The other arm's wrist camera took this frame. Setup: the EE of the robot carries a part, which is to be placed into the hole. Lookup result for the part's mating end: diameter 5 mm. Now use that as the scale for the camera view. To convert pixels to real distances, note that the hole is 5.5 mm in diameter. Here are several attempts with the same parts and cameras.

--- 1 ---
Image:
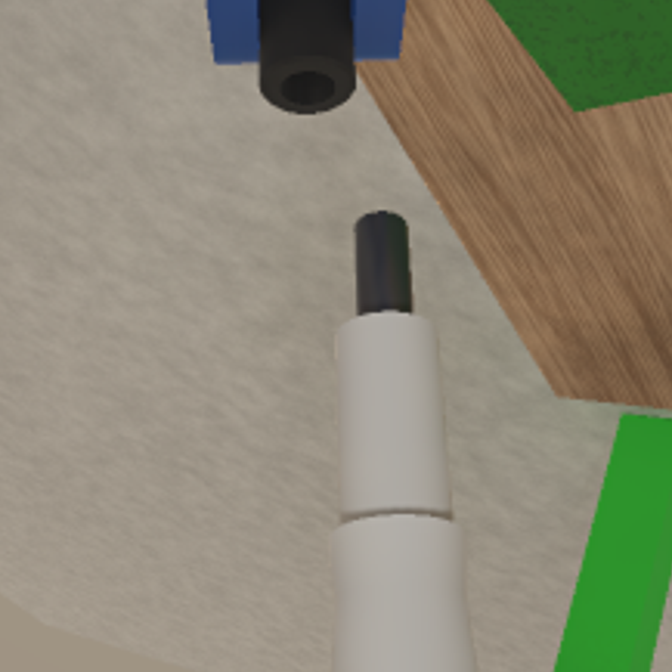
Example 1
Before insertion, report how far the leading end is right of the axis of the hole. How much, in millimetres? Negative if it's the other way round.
6

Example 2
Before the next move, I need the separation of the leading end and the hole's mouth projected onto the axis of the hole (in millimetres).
16 mm

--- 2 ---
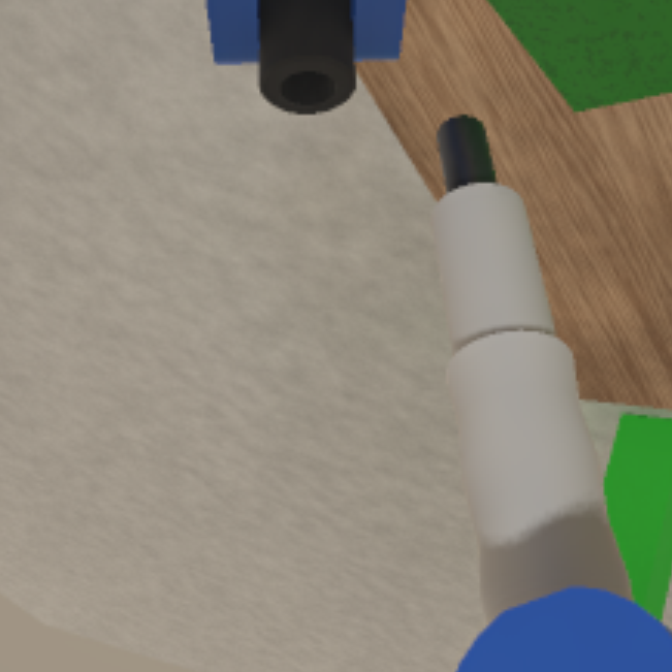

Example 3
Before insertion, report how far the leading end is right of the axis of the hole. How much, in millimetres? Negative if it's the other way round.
15

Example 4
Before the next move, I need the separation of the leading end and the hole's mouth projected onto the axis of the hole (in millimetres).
3 mm

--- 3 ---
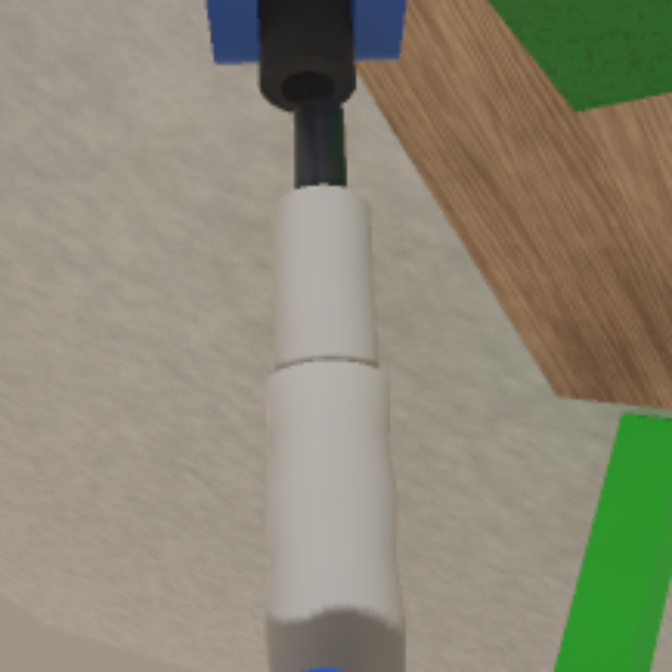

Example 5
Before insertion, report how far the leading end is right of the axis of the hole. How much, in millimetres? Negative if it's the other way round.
1

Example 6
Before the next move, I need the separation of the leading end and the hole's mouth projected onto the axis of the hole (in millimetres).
2 mm

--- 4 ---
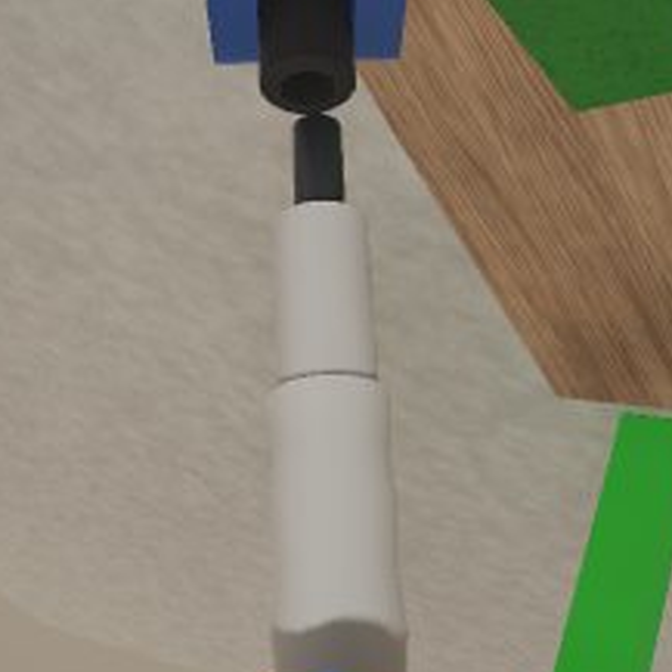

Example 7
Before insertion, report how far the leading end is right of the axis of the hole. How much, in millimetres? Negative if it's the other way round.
1

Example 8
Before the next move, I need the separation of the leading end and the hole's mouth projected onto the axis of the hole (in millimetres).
2 mm
